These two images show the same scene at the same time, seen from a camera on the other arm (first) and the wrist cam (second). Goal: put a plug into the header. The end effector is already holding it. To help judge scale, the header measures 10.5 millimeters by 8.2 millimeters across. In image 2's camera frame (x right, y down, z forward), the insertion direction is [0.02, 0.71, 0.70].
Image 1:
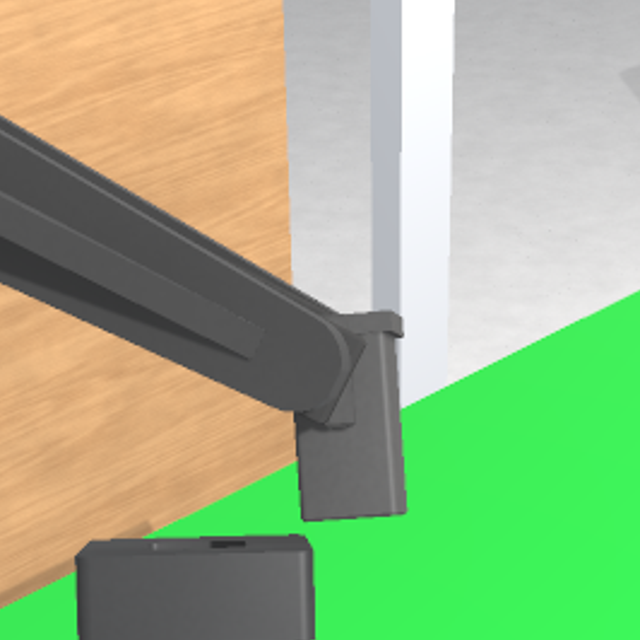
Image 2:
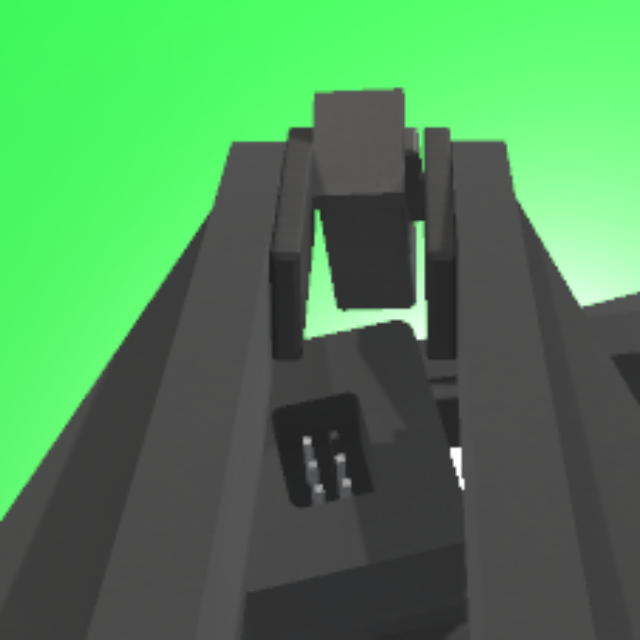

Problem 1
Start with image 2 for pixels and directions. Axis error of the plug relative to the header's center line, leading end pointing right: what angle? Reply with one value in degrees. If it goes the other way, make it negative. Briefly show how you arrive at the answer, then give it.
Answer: Leading end at [376, 266]
10 mm back along its center line: [367, 205]
If it were straight, that would be at [373, 200]
The difference has a component of 6.5 px left
At about 11.02 px/mm, that's 6.5 / 11.02 = 0.6 mm
Its back end leans asin(0.6 / 10) = 3° that way, so its leading end points right
Answer: 3

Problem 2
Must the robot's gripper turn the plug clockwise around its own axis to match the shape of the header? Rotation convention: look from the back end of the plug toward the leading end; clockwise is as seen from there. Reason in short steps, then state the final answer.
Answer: Across its leading end, its midline runs from [337, 268] to [416, 265]
Matched to the header, that would run from [338, 276] to [415, 257]
So it's rolled about 14° clockwise
Answer: no

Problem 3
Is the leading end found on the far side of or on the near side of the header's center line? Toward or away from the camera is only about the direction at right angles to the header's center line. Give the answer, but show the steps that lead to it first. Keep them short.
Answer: Image 2: leading end at [376, 266], header at [325, 448]
Image 1: leading end at [355, 518], header at [196, 545]
Let g be the gap along the axis, d the offset away from image 2's camera, and s the offset to the right in image 2
s ≈ 5.7 mm
In image 2 it looks 16.2 mm out along the axis: 0.53 g + 0.85 d - 0.03 s = 16.2
In image 1 it looks 2.2 mm out along the axis: 1.0 g - 0.02 d - 0.08 s = 2.2
Solving: g = 3.0 mm, d = 17.4 mm
Answer: far side

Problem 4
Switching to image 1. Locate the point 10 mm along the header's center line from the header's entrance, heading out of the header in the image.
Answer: [193, 449]

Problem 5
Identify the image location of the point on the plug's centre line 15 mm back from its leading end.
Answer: [344, 367]

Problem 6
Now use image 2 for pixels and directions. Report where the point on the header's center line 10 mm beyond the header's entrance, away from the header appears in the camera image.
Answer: [319, 385]

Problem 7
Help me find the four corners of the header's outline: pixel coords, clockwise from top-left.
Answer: [268, 409], [356, 390], [383, 489], [291, 510]

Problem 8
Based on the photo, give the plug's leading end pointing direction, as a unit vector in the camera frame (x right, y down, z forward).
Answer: [0.08, 0.66, 0.74]

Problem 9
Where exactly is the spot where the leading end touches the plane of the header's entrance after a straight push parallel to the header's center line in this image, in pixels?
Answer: [377, 285]

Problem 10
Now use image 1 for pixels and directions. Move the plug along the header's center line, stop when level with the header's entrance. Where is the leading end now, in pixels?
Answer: [355, 548]

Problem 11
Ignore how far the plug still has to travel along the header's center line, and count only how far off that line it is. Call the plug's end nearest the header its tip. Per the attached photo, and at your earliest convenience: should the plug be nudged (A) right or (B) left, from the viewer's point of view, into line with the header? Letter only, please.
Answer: B

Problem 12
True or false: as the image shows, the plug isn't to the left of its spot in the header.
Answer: True
